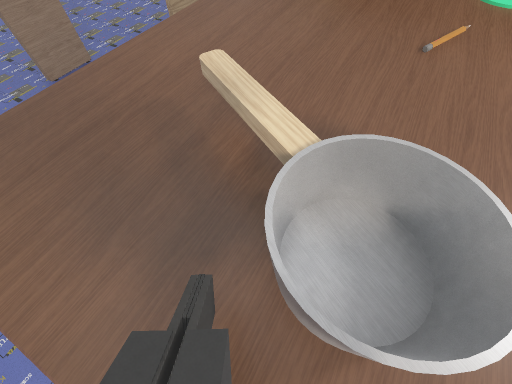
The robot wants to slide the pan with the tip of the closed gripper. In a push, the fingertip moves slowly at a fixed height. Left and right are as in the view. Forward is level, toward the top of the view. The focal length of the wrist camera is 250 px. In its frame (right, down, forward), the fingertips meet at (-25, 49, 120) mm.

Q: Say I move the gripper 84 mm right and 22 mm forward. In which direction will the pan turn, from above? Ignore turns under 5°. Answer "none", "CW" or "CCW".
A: CCW

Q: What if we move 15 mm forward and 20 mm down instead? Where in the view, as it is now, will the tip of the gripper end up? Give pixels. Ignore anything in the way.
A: (212, 274)

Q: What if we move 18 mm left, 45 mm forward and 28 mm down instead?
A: (193, 233)

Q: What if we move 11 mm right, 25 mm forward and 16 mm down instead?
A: (231, 254)
